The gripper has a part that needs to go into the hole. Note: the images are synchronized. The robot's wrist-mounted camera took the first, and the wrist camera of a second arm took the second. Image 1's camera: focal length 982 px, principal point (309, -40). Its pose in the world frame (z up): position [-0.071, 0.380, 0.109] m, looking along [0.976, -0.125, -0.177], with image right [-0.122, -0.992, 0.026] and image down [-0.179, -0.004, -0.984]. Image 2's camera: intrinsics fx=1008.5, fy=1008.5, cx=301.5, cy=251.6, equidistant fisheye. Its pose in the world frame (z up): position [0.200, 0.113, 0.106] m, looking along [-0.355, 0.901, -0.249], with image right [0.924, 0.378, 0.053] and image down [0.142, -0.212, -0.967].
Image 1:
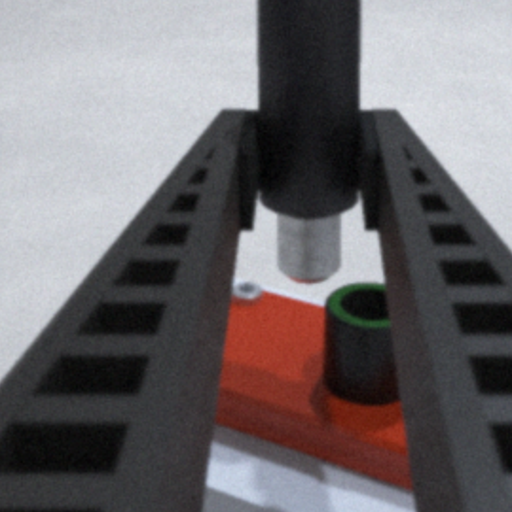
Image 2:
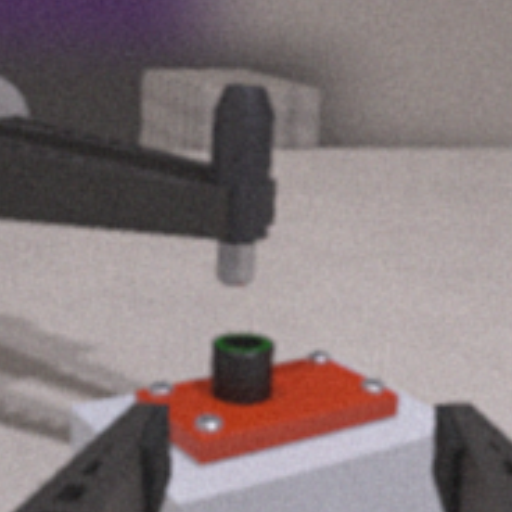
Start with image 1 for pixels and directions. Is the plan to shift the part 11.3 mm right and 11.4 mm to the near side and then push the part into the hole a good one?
Not yet. That move goes the wrong way. Shift the part 11.3 mm right and 11.4 mm to the far side. Then guide it straight in.
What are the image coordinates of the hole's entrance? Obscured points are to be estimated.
(371, 304)
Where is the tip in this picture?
(309, 272)
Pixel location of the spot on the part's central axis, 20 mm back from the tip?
(309, 163)
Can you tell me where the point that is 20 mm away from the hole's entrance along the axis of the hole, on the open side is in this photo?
(375, 203)
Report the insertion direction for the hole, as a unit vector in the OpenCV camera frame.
[-0.03, 0.98, 0.18]
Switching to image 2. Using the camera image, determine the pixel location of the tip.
(234, 283)
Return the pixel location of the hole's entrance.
(243, 342)
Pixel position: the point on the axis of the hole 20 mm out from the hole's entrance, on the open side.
(246, 270)
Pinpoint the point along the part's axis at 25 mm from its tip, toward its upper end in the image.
(239, 196)
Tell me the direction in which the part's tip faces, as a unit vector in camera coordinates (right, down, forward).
[-0.07, 0.97, 0.23]
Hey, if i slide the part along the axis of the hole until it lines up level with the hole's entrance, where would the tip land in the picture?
(233, 323)
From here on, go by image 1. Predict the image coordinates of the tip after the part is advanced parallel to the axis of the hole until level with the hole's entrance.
(307, 335)
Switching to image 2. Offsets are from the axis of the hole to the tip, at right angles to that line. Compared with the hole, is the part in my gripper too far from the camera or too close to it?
It's too far from the camera.
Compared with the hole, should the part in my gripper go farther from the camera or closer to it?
It should go closer to the camera.
